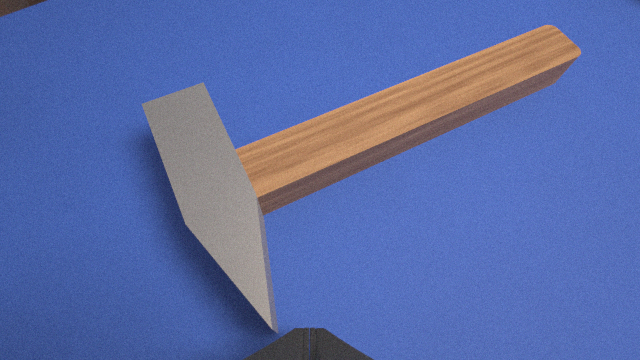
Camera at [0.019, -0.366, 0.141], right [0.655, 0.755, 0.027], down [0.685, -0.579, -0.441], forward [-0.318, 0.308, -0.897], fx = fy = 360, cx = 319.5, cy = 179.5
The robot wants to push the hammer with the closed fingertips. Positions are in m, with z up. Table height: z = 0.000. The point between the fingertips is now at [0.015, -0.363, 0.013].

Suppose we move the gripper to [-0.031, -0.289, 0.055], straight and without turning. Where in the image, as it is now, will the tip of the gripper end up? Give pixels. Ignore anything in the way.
[391, 52]

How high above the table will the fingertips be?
0.055 m

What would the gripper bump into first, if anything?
Nothing
